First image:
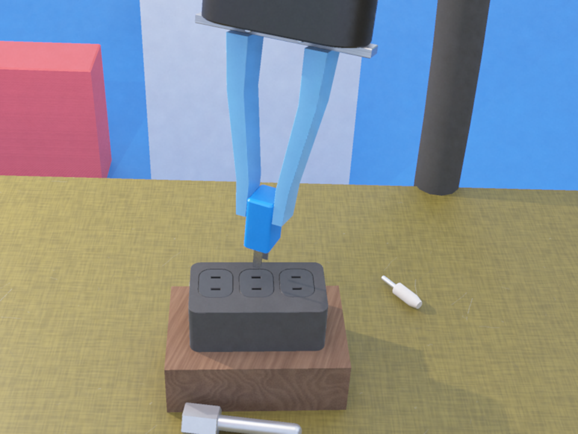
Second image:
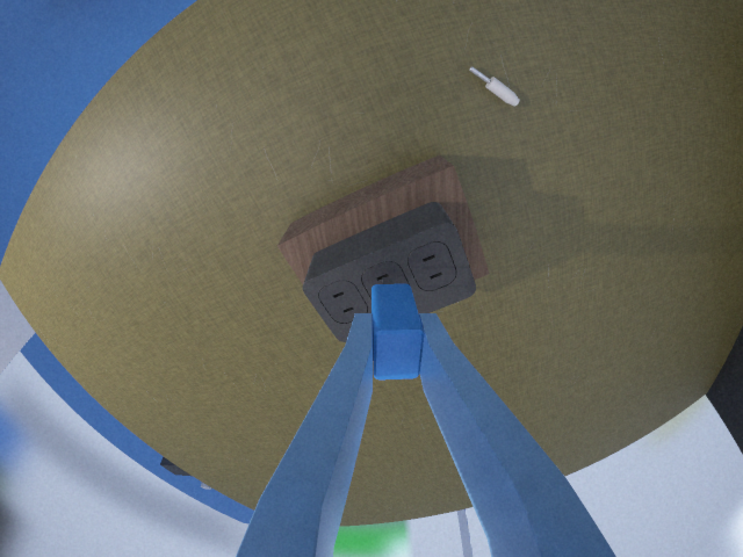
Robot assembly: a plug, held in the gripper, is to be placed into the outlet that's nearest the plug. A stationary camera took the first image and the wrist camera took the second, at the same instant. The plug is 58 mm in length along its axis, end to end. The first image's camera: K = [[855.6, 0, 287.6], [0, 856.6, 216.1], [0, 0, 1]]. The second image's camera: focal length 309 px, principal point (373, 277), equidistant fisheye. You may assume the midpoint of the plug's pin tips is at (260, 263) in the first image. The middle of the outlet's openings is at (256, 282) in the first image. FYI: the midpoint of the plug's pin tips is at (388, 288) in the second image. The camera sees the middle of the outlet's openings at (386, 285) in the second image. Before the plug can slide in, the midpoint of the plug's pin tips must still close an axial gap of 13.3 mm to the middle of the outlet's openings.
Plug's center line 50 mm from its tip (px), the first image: (265, 204)
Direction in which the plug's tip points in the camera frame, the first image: [-0.09, 0.84, 0.53]
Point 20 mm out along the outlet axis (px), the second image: (388, 305)
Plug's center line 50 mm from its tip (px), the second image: (396, 346)
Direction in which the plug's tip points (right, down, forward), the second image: [-0.03, -0.44, 0.90]
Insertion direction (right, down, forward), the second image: [-0.01, -0.52, 0.85]
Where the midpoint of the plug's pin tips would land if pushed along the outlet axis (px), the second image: (386, 276)
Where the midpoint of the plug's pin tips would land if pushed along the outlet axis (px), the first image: (259, 277)
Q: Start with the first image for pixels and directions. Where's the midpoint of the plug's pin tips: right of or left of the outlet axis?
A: Right
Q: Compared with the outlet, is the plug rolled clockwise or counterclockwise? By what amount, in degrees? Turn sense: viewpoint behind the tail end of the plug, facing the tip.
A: Clockwise, 25°
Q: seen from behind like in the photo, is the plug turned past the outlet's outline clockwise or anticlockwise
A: clockwise
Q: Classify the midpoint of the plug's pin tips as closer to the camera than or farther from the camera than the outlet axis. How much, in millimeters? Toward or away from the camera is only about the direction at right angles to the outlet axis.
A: Farther, 6 mm
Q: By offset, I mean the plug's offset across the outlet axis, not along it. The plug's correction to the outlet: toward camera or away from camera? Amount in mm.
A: Toward camera, 6 mm.
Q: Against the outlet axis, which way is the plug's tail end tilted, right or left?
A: Right
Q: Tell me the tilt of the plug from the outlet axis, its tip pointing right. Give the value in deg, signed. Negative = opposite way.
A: -3
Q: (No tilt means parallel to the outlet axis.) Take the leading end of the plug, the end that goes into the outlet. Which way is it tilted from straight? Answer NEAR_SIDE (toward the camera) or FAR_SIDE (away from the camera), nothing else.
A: NEAR_SIDE
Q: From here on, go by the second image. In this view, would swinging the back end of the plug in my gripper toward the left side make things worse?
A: No
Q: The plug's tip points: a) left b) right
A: a
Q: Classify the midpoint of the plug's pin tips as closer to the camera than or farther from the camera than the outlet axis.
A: Closer
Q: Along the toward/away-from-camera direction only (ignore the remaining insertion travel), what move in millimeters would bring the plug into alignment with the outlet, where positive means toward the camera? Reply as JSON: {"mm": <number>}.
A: {"mm": -7}
